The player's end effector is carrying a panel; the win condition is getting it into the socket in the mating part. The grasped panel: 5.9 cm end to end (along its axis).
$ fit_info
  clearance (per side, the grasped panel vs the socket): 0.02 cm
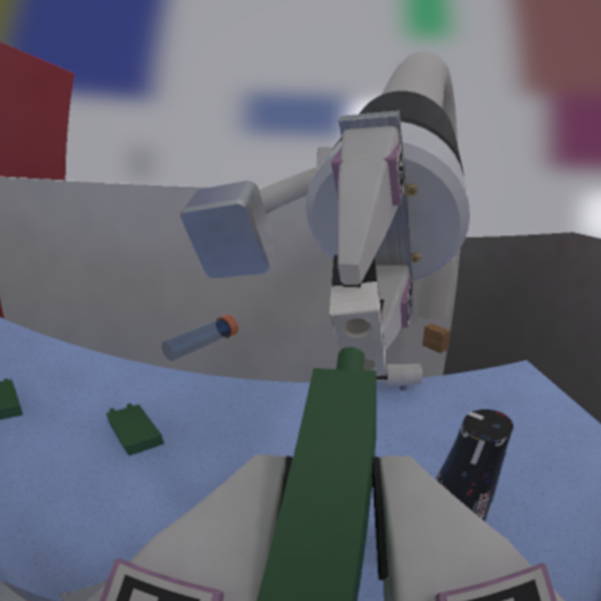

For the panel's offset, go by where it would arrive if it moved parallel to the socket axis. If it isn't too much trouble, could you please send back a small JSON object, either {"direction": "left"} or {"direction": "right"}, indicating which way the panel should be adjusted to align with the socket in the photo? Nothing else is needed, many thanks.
{"direction": "right"}
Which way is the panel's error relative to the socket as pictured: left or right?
Left
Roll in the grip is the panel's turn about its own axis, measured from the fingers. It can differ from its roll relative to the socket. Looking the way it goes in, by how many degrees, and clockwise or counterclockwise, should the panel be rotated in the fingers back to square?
It should be rotated 6° clockwise back to square.
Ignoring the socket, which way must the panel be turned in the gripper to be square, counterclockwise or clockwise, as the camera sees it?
It must be turned clockwise in the gripper.
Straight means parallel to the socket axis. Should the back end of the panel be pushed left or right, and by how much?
Right, 5°
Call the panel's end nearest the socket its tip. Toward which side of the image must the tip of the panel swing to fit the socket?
Left
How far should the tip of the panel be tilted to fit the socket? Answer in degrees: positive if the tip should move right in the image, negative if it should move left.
-5°
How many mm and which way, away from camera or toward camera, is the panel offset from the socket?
3 mm toward the camera.
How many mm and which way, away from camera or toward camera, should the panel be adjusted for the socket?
3 mm away from the camera.
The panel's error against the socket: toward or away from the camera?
Toward
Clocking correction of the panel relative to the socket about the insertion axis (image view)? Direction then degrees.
CCW 4 deg
